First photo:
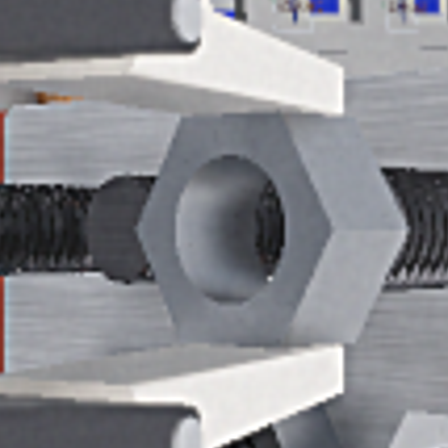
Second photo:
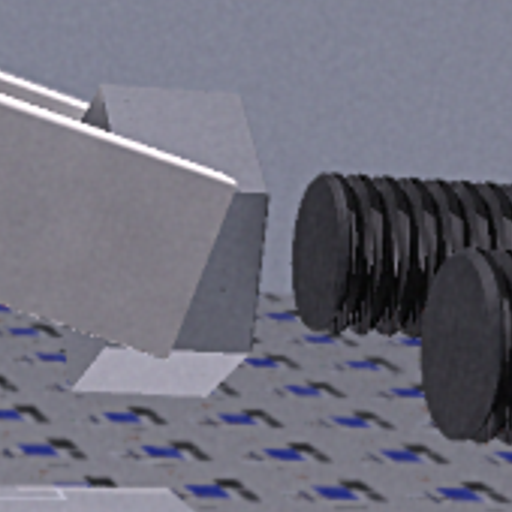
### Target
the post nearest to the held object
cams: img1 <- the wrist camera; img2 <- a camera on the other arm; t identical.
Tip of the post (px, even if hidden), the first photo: (352, 229)
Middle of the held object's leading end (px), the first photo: (306, 229)
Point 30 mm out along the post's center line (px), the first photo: (179, 229)
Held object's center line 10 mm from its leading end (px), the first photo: (250, 229)
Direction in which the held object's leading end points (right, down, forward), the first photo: [0.66, 0.00, 0.75]
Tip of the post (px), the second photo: (314, 252)
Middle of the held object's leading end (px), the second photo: (225, 247)
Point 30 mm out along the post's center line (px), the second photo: (6, 234)
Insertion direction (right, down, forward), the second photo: [0.99, 0.05, 0.11]
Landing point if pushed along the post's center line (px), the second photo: (314, 252)
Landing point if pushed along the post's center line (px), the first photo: (352, 229)
